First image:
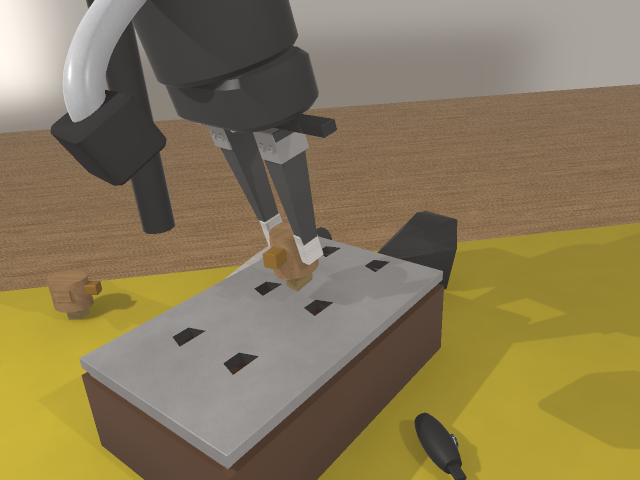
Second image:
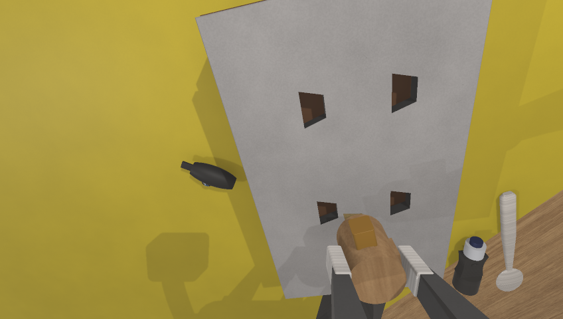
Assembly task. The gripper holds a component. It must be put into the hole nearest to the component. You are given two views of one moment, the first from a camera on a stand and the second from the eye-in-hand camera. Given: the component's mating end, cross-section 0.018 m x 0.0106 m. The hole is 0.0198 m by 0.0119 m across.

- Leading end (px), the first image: (298, 284)
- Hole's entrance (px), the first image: (317, 306)
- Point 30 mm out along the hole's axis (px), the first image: (314, 264)
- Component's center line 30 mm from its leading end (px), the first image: (293, 242)
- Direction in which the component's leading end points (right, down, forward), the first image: [0.08, 0.91, 0.41]
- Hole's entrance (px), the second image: (328, 212)
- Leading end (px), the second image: (354, 222)
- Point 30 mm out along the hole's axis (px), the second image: (335, 250)
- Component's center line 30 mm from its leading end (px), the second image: (370, 265)
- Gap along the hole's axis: 12.2 mm
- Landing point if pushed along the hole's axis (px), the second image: (350, 208)
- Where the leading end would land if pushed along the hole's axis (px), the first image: (299, 300)

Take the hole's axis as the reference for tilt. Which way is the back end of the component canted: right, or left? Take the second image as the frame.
It's canted right.

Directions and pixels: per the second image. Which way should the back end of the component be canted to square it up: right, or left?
It should be canted left.

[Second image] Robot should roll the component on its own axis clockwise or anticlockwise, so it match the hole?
clockwise
